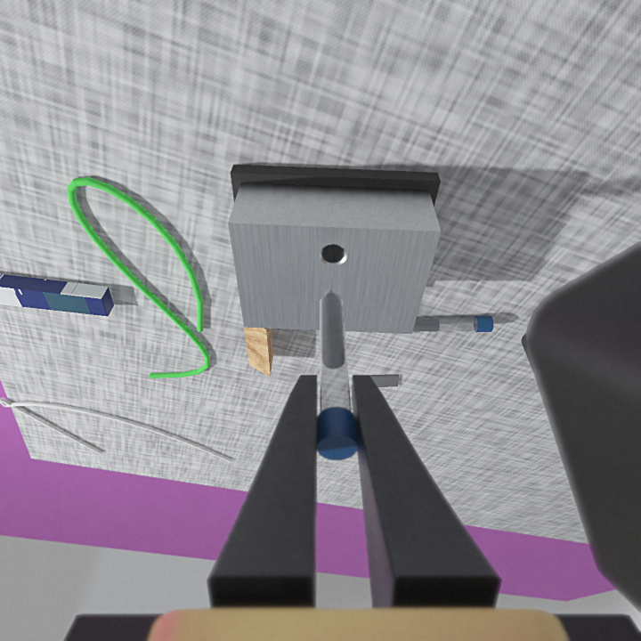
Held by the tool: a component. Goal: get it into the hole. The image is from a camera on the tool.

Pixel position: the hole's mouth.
(333, 255)
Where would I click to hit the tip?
(330, 291)
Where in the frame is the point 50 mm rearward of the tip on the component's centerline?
(333, 362)
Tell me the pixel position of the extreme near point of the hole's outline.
(333, 245)
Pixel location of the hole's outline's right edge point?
(344, 255)
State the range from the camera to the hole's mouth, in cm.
22.1 cm
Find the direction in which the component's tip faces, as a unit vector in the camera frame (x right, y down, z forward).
[0.00, -0.59, 0.81]
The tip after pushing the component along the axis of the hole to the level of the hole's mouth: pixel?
(331, 254)
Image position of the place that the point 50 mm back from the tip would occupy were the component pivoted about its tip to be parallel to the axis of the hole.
(329, 376)
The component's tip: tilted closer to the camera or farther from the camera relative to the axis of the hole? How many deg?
farther, 10°
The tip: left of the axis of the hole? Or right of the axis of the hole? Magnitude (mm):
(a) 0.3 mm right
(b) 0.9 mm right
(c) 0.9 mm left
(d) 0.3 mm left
c
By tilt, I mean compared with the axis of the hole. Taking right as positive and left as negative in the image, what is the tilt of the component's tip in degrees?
-2°
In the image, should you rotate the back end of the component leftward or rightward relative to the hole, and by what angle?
Leftward, 2°
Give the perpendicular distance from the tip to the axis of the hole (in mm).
0.9 mm
